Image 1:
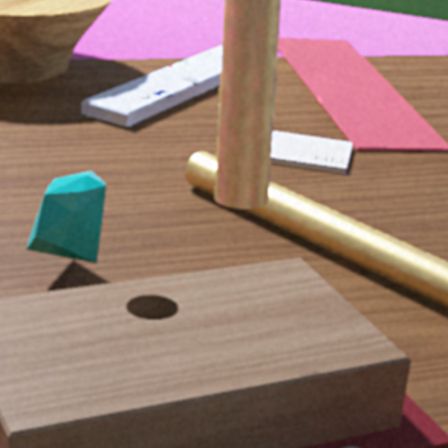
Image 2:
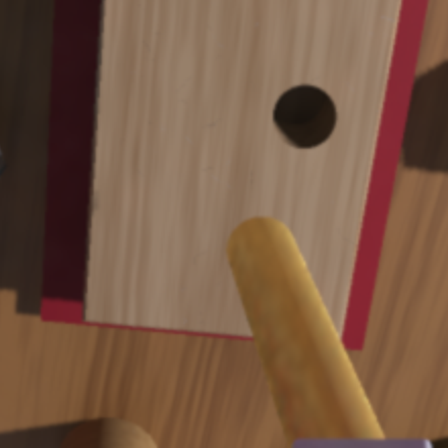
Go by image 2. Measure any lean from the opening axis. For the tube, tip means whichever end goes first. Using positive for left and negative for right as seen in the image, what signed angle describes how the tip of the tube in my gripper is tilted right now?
3.9°
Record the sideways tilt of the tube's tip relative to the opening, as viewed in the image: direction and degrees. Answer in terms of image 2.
Left, 3.9°
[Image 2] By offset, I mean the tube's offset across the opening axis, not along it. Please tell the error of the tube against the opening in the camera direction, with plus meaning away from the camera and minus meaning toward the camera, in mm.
+10 mm
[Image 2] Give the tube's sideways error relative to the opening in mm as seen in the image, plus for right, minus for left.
-13 mm
